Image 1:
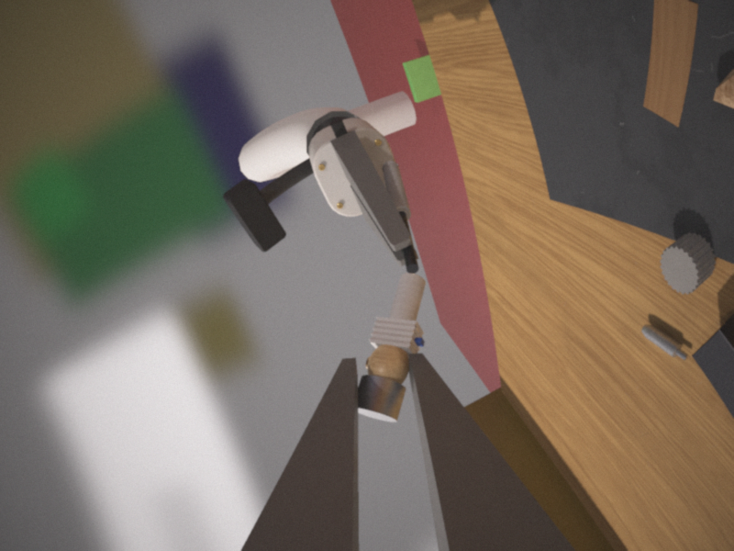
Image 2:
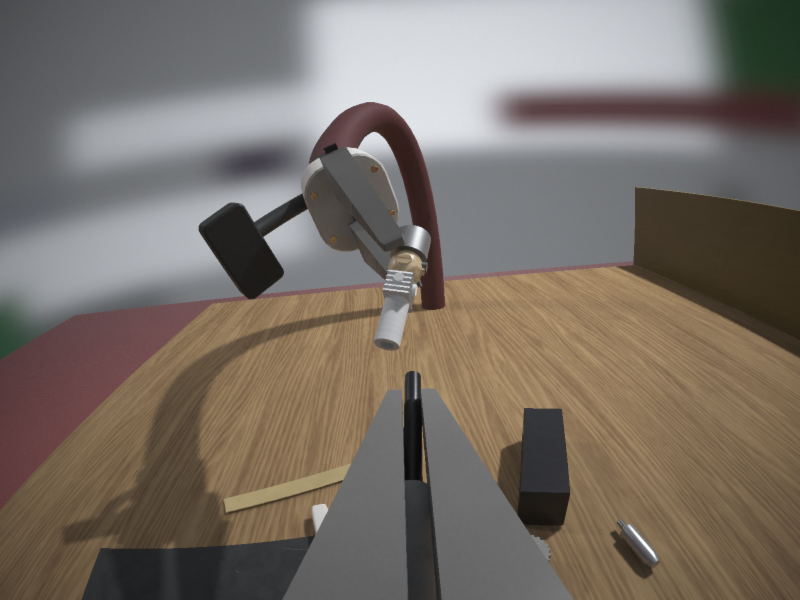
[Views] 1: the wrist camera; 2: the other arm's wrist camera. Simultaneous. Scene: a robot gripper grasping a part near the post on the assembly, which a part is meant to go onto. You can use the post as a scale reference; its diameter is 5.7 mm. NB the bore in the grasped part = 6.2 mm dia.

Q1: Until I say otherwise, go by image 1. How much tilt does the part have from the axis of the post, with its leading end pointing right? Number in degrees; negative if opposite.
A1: +23

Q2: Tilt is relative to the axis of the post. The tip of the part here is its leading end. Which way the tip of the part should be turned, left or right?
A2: It should be turned to the left.

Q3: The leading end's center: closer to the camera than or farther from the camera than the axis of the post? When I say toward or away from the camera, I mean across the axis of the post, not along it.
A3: Closer

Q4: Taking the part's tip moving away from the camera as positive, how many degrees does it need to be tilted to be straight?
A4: 16°

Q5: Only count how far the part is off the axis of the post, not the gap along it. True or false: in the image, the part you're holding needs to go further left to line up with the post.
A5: False
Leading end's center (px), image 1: (413, 279)
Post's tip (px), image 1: (412, 269)
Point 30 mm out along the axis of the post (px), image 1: (422, 317)
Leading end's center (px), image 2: (386, 345)
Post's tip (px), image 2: (412, 376)
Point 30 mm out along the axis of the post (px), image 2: (412, 325)
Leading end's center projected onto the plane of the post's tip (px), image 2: (383, 378)
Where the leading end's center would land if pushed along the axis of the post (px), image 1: (407, 251)

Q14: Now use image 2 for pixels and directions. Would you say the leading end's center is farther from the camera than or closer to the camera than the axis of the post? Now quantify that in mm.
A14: 1.3 mm farther
